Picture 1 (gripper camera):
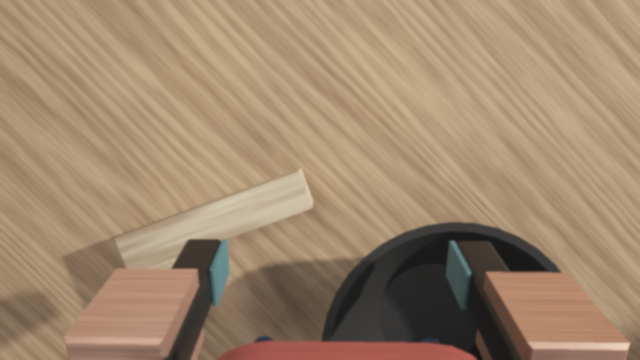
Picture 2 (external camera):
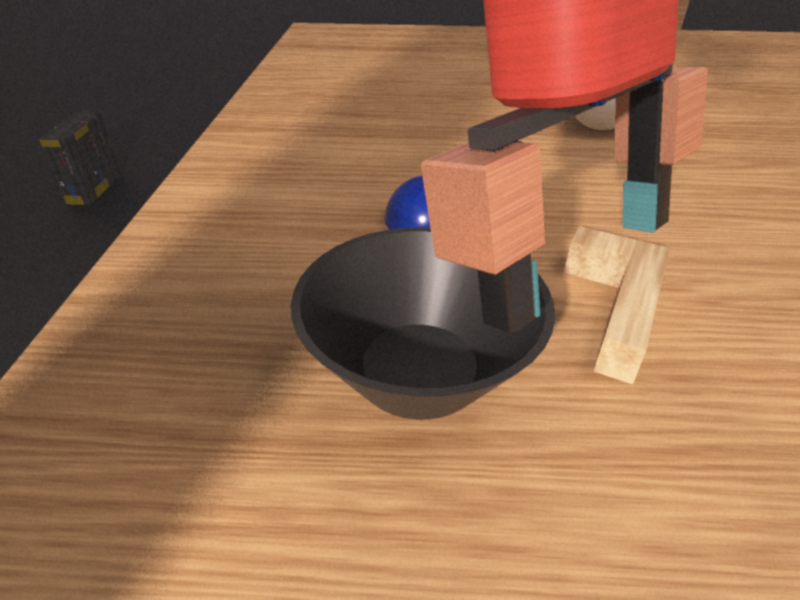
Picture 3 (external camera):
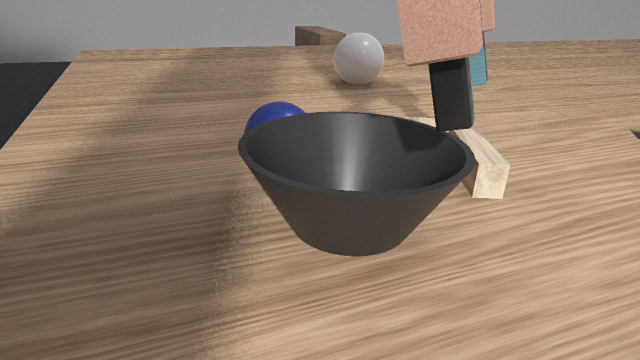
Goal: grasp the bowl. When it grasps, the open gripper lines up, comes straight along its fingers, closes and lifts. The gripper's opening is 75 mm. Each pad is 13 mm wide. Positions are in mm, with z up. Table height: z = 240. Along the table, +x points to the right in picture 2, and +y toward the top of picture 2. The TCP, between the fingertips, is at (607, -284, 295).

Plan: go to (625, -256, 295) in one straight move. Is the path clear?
Yes

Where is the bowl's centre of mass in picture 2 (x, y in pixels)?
(420, 338)
